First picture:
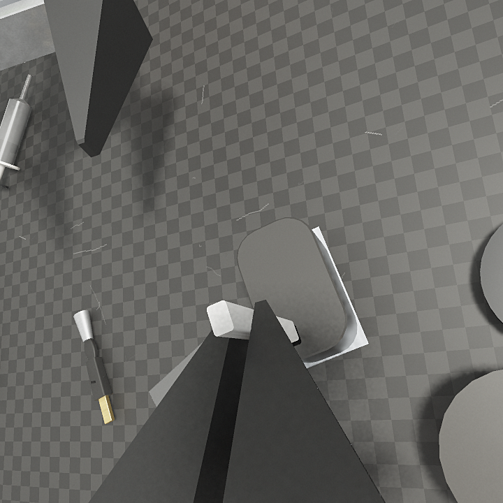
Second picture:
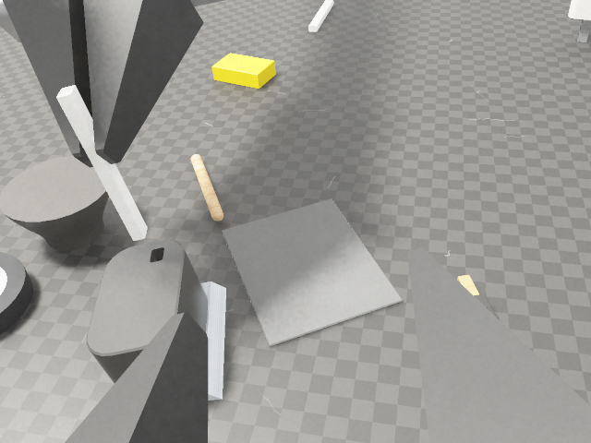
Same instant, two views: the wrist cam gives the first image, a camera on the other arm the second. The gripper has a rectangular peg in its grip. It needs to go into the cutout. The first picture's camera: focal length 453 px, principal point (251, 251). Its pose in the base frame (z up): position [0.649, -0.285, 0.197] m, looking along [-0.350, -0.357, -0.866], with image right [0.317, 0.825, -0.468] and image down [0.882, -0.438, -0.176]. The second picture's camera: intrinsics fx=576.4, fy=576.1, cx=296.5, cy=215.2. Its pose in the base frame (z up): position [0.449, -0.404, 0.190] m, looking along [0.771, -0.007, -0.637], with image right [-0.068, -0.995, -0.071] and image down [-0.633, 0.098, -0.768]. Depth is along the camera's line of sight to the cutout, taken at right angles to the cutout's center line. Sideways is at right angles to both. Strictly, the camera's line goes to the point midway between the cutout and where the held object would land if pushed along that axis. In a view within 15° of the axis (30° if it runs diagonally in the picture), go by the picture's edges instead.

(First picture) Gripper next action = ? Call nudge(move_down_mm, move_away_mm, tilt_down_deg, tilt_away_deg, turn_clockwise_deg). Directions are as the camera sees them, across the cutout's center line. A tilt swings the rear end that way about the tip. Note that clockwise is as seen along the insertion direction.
nudge(1.1, 2.0, -1, 1, 0)
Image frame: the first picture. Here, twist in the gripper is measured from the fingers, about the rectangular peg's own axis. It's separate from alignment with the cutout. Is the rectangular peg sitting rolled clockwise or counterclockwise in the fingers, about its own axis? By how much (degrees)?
Counterclockwise, 7.5°
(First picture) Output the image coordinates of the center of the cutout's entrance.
(291, 336)
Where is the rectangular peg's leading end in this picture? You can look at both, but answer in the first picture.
(289, 332)
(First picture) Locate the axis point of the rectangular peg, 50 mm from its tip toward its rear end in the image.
(239, 322)
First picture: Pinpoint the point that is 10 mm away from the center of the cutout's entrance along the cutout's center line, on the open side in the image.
(284, 334)
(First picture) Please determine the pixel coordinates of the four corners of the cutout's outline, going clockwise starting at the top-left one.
(282, 329), (294, 324), (302, 343), (289, 348)
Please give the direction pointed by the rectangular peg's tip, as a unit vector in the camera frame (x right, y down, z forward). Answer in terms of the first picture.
[0.33, 0.22, 0.92]
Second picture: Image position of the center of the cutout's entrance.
(157, 254)
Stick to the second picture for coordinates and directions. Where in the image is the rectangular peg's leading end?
(140, 233)
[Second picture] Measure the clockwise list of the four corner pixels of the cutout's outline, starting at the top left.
(151, 249), (164, 246), (162, 259), (149, 262)
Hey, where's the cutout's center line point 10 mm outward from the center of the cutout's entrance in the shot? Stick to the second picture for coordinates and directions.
(147, 236)
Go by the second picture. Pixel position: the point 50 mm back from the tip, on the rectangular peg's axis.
(83, 124)
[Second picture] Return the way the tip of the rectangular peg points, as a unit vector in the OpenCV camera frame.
[0.22, 0.76, 0.61]
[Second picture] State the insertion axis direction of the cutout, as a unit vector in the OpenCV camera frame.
[0.22, 0.74, 0.63]
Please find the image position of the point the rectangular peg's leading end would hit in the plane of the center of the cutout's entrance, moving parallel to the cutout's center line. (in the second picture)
(151, 255)
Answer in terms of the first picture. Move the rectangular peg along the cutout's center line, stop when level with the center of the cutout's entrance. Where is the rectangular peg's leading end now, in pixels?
(297, 334)
